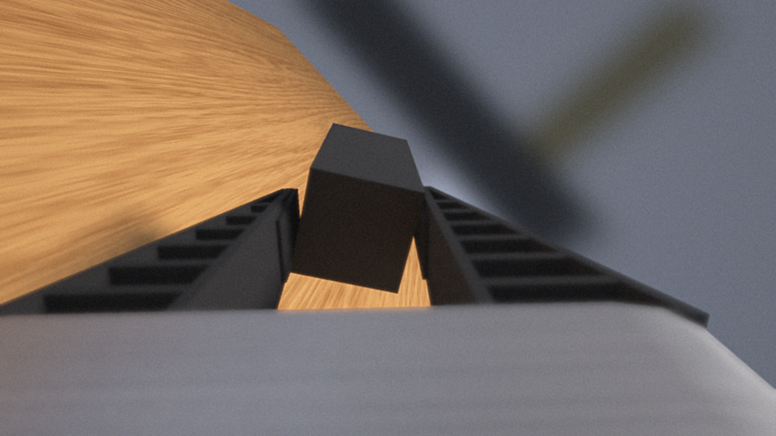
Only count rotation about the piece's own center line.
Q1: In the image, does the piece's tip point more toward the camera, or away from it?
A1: away

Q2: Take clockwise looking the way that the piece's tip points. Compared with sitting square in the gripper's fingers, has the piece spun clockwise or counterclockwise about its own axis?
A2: clockwise
